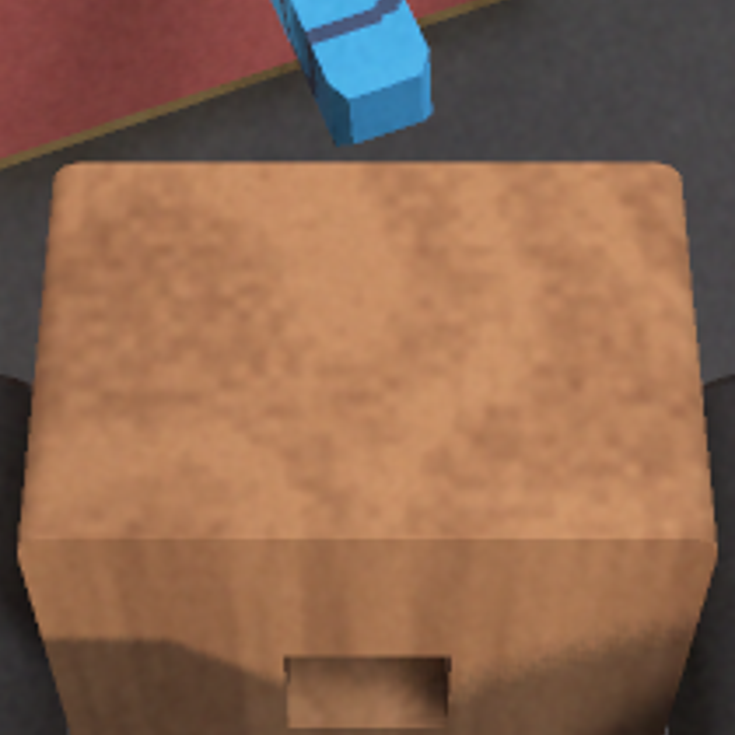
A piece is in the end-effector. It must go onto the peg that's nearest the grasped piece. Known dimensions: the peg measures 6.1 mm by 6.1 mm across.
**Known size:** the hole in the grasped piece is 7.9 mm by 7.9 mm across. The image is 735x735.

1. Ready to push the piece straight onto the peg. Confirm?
No. Swing the piece's back end 19 degrees right and 10 degrees away from the camera, pivoting on its leading end. Twist it 4 degrees counterclockwise, as seen from its back end. Move the piece 0.63 cm right and 0.42 cm away from the camera. Then push it straight on.

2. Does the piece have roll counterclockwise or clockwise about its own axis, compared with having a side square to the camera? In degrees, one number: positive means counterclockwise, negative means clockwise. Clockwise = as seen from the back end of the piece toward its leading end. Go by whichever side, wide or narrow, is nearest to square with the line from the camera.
0
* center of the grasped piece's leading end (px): [367, 343]
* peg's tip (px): [386, 110]
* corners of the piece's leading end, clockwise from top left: [49, 158], [685, 158], [617, 489], [117, 489]
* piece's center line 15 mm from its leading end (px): [367, 589]
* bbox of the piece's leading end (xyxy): [49, 158, 685, 489]
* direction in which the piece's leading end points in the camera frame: [0.00, -0.87, 0.50]
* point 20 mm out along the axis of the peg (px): [515, 390]
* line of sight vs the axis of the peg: 56 degrees
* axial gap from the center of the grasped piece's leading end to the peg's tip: 1.59 cm
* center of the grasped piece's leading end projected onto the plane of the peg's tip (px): [270, 116]
